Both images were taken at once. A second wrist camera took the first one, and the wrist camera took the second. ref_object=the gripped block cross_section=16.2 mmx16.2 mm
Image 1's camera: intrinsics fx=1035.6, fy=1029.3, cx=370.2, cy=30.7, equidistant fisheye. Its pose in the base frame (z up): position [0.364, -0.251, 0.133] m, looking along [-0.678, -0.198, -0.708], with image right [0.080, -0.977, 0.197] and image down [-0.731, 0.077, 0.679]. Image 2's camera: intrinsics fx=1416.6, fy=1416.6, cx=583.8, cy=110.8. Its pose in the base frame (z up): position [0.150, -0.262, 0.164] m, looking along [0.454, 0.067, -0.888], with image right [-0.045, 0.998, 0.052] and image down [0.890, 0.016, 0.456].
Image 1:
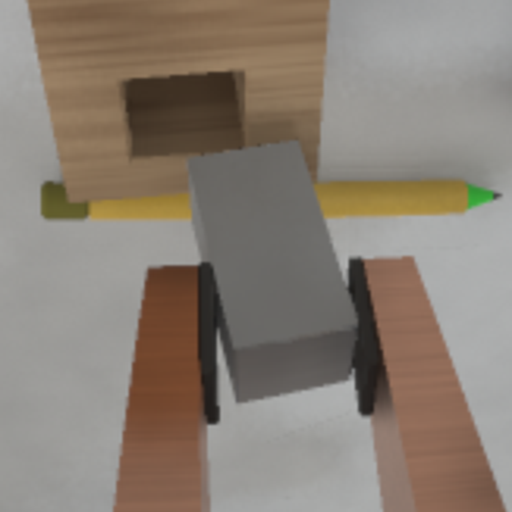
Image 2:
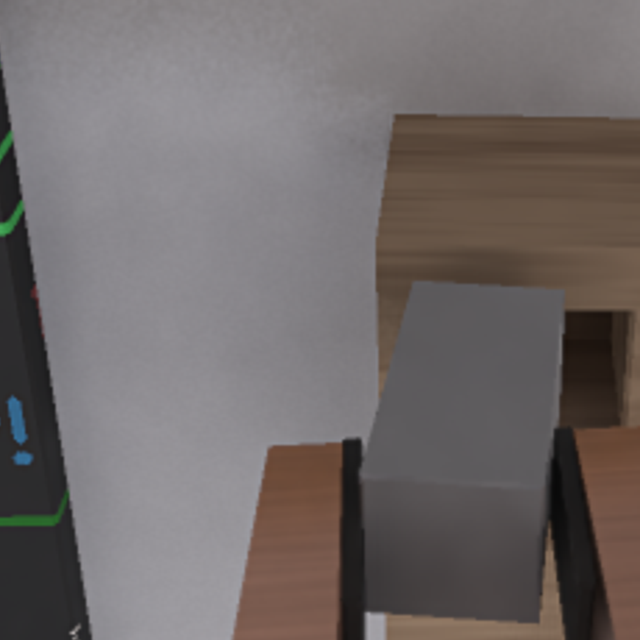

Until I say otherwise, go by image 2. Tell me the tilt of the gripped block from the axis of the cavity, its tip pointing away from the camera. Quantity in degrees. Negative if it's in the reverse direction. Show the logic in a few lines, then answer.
If it were straight, the gripped block would be seen about 37° from end-on
It's seen about 35° from end-on
Its rear end leans 37 - 35 = 2° nearer to the camera, so its tip points further from the camera
Answer: 2
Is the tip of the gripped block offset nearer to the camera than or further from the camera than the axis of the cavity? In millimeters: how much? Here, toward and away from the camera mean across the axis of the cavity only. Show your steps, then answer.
Image 2: tip at (488, 346), cavity at (552, 374)
Image 1: tip at (242, 181), cavity at (186, 118)
Let g be the gap along the axis, d the offset away from image 2's camera, and s the offset to the right in image 2
s ≈ -7.1 mm
In image 2 it looks -3.4 mm out along the axis: 0.61 g + 0.79 d + 0.03 s = -3.4
In image 1 it looks 10.1 mm out along the axis: 0.74 g - 0.67 d + 0.01 s = 10.1
Solving: g = 5.9 mm, d = -8.6 mm
Answer: nearer, 8.6 mm
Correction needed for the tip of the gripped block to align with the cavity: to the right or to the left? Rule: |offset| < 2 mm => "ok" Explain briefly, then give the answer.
Tip at (488, 346), cavity at (552, 374)
Gap along the axis ≈ 5.9 mm
Pushed straight in, it lands at (488, 314)
Its miss has a component of 62.2 px to the left
Scale that way ≈ 8.73 px/mm
Offset = 62.2 / 8.73 = 7.1 mm
Answer: right
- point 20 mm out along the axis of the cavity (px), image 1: (198, 229)
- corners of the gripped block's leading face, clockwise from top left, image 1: (186, 156), (297, 137), (294, 203), (191, 221)
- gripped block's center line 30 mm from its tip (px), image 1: (292, 355)
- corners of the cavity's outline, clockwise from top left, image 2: (478, 312), (630, 314), (621, 433), (476, 433)
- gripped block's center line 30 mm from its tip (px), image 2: (453, 538)
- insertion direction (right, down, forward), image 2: [-0.05, -0.46, 0.89]
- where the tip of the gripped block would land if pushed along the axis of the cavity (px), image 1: (238, 151)
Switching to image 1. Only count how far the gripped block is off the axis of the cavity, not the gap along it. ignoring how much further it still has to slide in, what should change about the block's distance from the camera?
make it closer
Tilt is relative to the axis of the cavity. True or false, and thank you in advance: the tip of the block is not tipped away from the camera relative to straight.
True
